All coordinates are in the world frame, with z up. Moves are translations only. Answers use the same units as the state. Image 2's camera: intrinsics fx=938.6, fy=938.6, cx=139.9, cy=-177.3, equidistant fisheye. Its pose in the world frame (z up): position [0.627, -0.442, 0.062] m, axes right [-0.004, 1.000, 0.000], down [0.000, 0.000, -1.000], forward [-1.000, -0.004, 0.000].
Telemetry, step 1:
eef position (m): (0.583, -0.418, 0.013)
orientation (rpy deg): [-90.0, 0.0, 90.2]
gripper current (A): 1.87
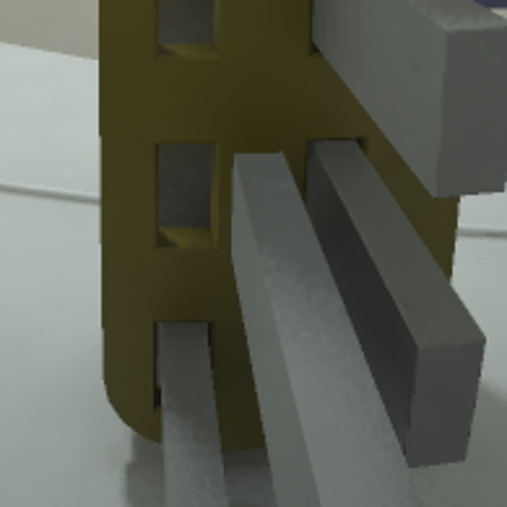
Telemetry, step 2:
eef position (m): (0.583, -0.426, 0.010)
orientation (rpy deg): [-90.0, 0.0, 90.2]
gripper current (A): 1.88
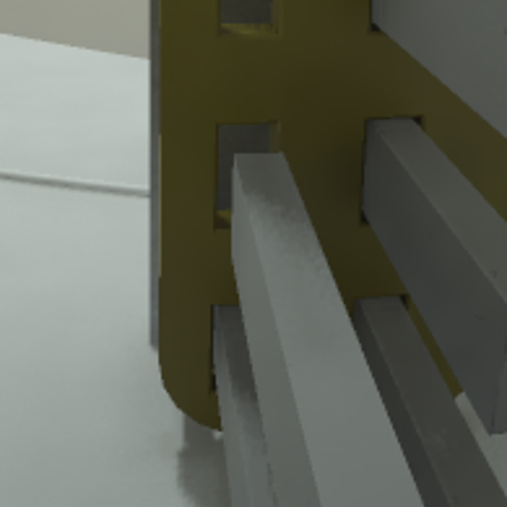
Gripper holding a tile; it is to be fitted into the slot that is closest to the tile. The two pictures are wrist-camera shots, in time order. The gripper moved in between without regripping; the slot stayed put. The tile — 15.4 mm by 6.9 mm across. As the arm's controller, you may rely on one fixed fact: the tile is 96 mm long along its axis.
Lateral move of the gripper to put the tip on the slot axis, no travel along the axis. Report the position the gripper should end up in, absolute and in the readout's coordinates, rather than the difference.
(0.583, -0.426, 0.010)
